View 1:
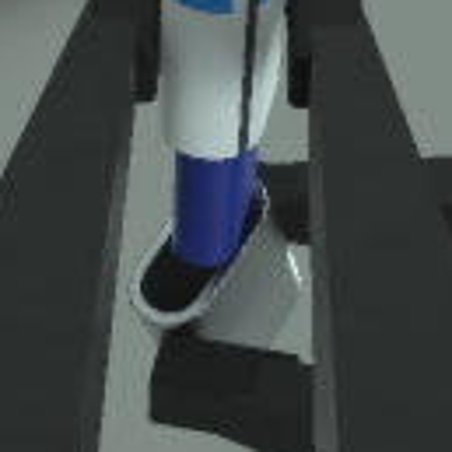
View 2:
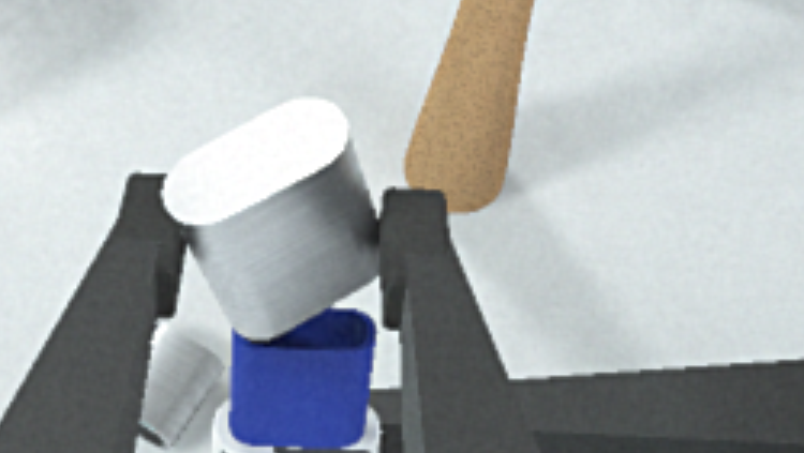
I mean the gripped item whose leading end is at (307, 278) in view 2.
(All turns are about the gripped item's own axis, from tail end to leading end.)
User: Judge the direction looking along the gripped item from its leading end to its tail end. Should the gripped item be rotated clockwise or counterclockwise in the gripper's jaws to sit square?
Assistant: Counterclockwise

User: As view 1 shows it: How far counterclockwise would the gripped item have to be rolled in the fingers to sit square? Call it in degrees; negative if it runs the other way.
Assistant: +27

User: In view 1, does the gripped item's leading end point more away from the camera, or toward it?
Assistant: Toward

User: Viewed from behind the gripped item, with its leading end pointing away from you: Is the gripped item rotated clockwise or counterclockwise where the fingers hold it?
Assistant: Counterclockwise

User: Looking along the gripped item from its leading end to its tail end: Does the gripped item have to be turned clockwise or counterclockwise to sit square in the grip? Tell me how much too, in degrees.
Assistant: 27° counterclockwise
